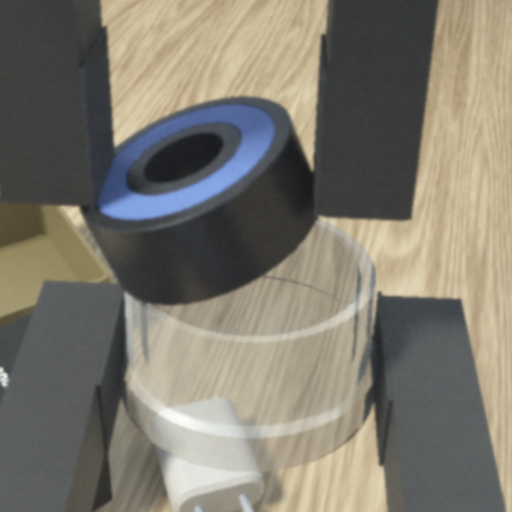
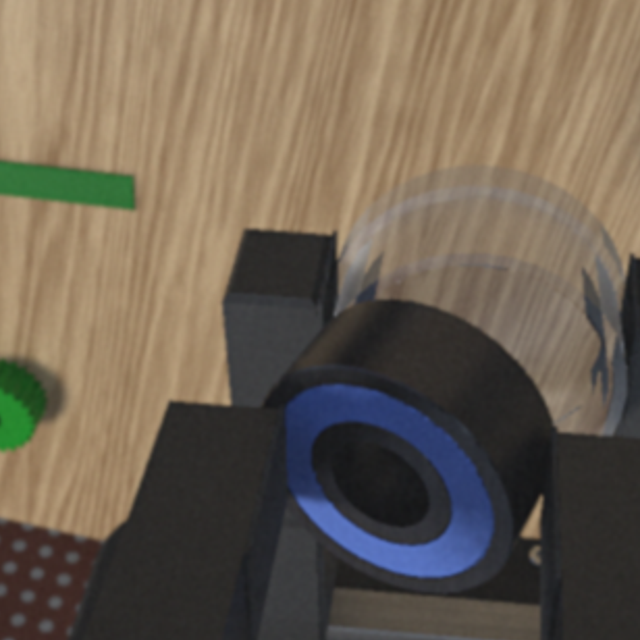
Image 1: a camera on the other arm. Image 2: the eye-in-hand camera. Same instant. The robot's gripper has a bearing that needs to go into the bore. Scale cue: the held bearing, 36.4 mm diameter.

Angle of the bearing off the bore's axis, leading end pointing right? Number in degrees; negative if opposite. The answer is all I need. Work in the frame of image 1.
22

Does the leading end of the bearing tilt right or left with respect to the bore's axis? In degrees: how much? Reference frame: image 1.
22 degrees right

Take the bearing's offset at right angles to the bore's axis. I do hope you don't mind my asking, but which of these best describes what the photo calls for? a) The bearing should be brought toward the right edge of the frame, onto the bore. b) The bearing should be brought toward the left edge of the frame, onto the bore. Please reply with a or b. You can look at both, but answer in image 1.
a

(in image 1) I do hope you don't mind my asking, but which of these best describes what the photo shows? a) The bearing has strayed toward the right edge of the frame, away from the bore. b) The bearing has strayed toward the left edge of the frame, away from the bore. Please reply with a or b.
b

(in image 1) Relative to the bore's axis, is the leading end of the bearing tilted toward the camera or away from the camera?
Away

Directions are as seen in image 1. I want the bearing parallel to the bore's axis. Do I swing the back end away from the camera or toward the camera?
Away
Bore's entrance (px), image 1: [250, 265]
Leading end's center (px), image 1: [216, 228]
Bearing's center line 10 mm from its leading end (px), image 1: [193, 179]
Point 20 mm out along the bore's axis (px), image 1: [252, 157]
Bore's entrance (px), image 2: [473, 384]
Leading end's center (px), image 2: [429, 412]
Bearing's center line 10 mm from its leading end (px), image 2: [395, 461]
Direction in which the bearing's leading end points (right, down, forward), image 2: [0.43, -0.48, 0.76]
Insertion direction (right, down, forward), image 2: [0.07, -0.44, 0.89]
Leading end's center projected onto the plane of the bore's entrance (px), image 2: [432, 381]
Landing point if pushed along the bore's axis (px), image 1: [216, 264]

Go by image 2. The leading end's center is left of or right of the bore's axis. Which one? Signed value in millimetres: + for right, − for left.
-5.7

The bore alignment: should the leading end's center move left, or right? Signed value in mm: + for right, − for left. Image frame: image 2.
5.7
